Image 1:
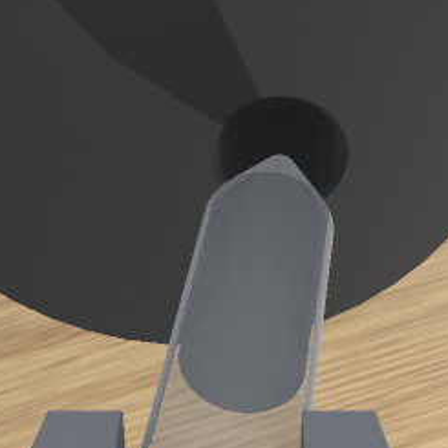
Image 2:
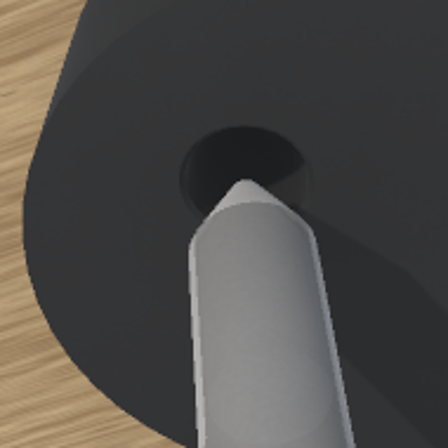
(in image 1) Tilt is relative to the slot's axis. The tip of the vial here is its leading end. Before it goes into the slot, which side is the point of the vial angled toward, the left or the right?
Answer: It's angled toward the right.
